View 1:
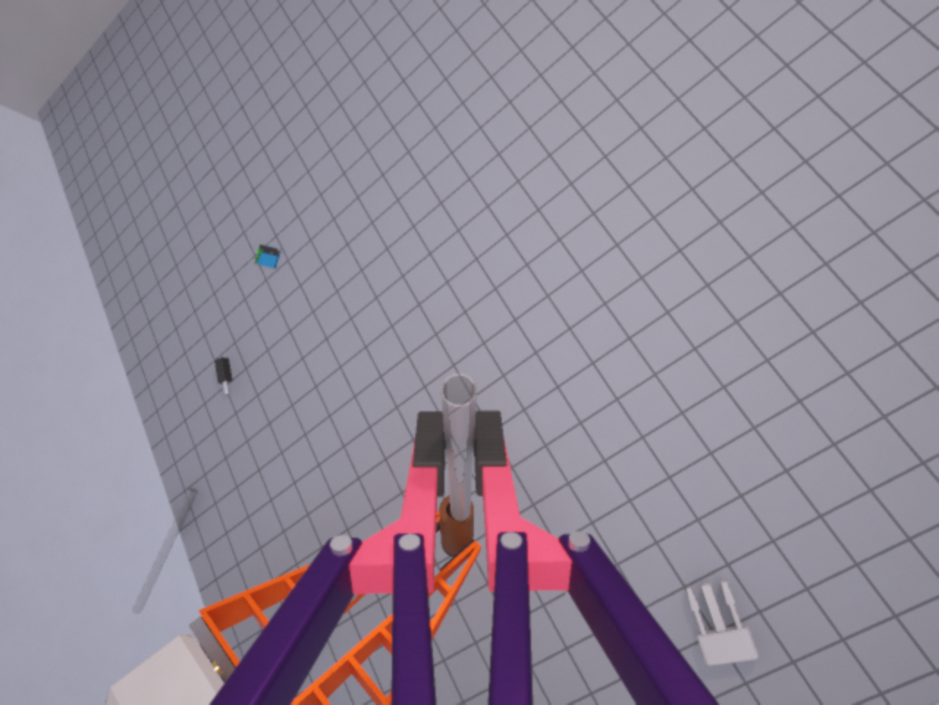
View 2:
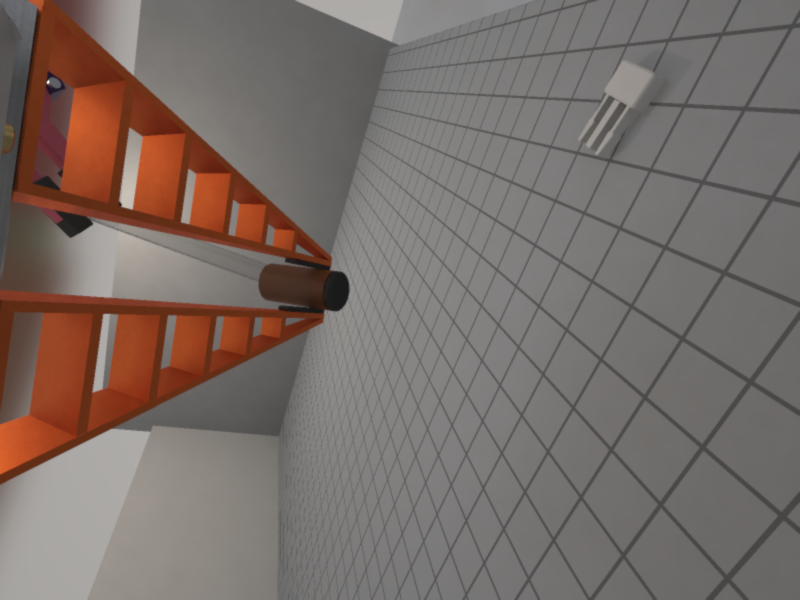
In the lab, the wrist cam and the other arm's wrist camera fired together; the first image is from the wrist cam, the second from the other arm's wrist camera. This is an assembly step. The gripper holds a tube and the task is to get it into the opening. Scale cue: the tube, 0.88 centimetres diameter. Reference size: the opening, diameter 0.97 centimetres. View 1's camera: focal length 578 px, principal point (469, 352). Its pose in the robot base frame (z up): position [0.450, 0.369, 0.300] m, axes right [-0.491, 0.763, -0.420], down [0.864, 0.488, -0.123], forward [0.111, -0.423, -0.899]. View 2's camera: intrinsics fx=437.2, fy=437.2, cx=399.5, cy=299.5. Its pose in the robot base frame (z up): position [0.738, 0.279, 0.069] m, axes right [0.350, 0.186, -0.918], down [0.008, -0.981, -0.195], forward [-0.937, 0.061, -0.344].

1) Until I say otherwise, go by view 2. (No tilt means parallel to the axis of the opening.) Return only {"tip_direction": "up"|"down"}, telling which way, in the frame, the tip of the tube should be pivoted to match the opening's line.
{"tip_direction": "up"}
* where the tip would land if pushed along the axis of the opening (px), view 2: (271, 274)
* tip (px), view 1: (460, 510)
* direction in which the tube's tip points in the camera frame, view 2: [0.93, 0.33, -0.19]

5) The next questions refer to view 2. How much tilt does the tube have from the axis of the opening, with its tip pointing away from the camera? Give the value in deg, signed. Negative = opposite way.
11

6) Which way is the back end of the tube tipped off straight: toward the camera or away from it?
The back end is tipped toward the camera.
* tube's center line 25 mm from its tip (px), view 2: (215, 256)
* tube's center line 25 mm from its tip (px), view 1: (460, 497)

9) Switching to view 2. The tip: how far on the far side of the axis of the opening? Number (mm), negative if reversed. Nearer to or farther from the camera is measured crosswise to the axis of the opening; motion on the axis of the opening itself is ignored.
-0.5
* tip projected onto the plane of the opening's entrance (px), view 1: (460, 514)
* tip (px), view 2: (265, 274)

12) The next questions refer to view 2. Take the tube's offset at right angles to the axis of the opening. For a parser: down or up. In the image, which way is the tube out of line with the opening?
up
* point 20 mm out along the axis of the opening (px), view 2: (235, 277)
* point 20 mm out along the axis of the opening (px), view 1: (456, 486)
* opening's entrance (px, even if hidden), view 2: (271, 282)
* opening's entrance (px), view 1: (456, 509)
